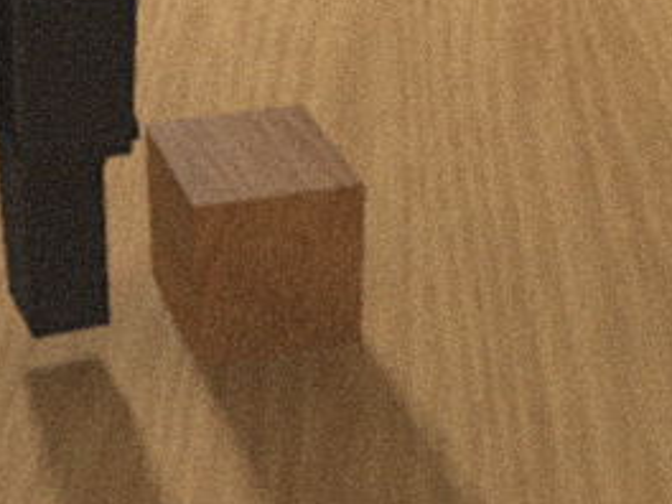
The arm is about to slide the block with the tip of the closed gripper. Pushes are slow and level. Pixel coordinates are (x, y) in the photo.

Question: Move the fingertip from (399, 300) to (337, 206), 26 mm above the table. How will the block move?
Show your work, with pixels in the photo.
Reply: In the photo, it goes mostly up.
The center of mass is at (252, 231). Projected to the push's height, it's at (251, 189).
The push's line passes right of the center of mass.
Pushing up, right of the center of mass, turns it counterclockwise.
Answer: It slides, and turns counterclockwise by about 20° (seen from above).
